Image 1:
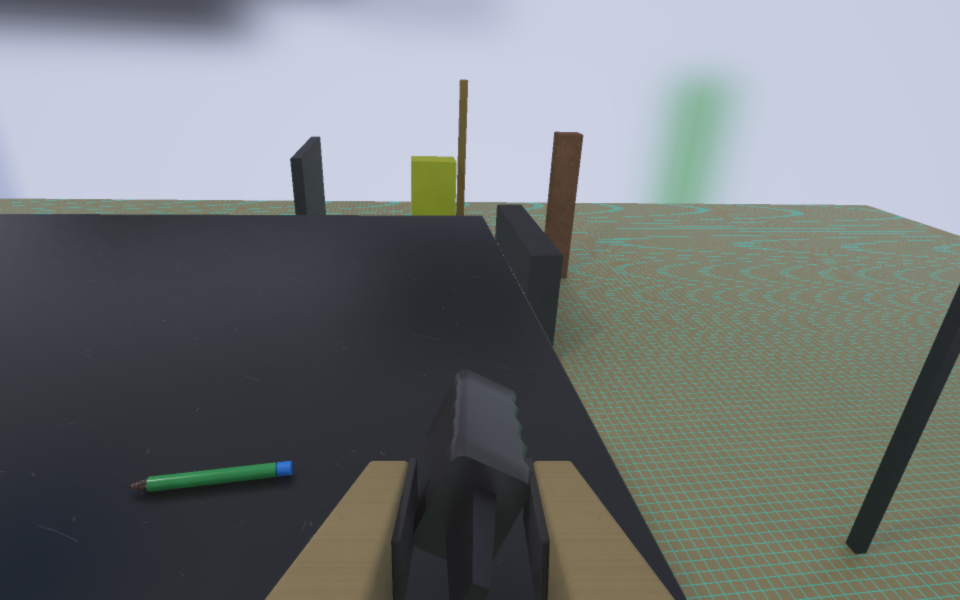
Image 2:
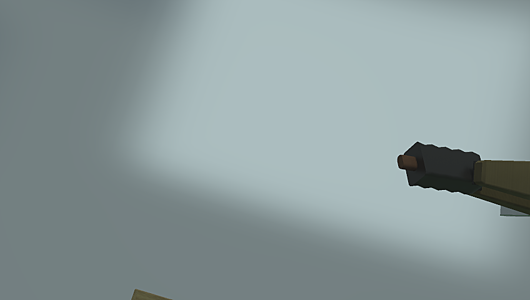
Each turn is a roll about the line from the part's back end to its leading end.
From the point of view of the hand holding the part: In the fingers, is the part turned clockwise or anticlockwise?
Clockwise
